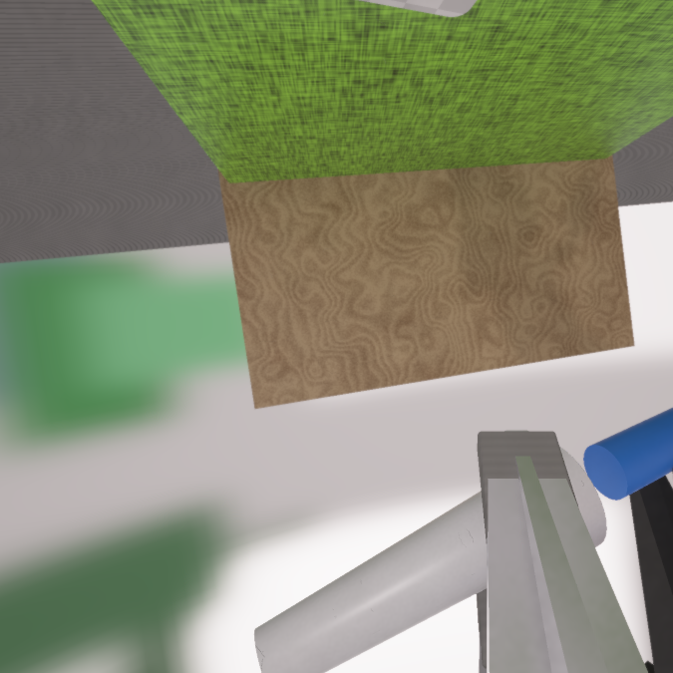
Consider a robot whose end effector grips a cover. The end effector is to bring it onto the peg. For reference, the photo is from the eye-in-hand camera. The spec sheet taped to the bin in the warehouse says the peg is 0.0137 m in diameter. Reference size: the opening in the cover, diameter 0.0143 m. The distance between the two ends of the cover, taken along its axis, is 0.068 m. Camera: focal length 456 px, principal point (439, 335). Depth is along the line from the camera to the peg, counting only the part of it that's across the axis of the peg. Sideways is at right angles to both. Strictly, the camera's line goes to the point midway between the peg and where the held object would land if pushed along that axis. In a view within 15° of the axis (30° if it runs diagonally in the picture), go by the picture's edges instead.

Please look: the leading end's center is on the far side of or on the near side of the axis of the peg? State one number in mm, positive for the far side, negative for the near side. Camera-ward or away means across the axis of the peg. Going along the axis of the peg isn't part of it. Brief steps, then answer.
Leading end at (566, 491), peg at (604, 472)
Gap along the axis ≈ 11.7 mm
Pushed straight on, it lands at (603, 472)
Its miss has a component of 0.6 px to the far side
Scale that way ≈ 2.49 px/mm
Offset = 0.6 / 2.49 = 0.2 mm
=> 0.2

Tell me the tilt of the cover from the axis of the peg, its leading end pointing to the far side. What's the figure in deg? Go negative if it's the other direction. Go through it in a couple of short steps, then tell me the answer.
Leading end at (566, 491)
50 mm back along its center line: (363, 606)
If it were straight, that would be at (360, 595)
The difference has a component of 2.2 px to the far side
At about 0.55 px/mm, that's 2.2 / 0.55 = 4.0 mm
Its back end leans asin(4.0 / 50) = 5° that way, so its leading end points to the near side
=> -5

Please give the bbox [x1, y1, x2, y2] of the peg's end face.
[583, 444, 627, 500]

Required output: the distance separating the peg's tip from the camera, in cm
12.1 cm

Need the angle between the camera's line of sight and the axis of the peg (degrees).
54

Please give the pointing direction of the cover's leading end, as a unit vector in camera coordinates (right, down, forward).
[0.88, -0.32, 0.36]
